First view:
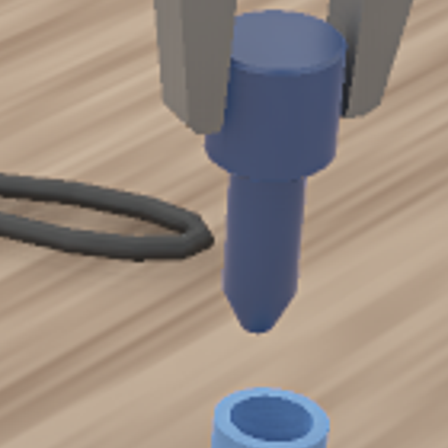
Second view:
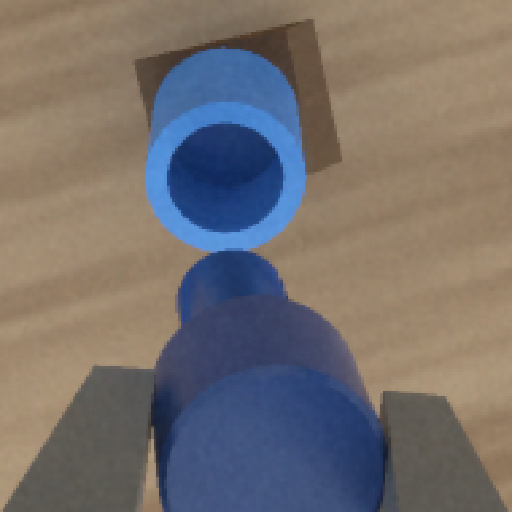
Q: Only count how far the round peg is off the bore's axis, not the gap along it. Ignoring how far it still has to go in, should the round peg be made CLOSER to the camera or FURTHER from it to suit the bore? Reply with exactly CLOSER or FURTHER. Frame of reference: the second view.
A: CLOSER
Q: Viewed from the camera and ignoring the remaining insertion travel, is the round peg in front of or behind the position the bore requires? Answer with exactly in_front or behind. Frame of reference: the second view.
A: behind
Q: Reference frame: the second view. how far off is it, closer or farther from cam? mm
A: farther, 5.2 mm
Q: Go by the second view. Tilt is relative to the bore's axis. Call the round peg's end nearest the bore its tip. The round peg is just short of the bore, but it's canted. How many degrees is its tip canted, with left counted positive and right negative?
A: +4.7°
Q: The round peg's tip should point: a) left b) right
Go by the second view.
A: b
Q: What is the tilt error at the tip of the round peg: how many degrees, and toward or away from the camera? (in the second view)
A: 3.6° away from the camera
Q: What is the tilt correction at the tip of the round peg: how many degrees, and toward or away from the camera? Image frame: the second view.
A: 3.6° toward the camera
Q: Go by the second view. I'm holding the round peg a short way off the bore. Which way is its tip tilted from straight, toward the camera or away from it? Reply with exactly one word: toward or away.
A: away
